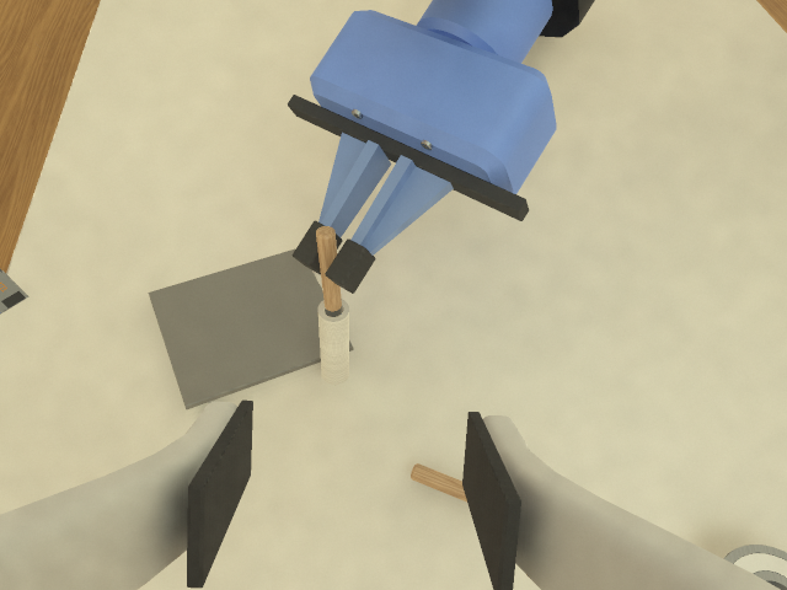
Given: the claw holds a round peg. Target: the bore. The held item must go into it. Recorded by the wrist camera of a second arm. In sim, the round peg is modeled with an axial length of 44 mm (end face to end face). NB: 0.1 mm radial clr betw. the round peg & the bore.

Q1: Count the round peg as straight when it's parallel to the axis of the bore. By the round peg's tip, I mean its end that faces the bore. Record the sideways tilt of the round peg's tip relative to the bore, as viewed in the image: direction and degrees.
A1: Right, 3°
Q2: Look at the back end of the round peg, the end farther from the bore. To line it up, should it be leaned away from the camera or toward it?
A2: Toward it
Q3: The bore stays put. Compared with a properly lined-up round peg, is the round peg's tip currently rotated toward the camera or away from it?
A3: The tip is rotated 2° toward the camera.
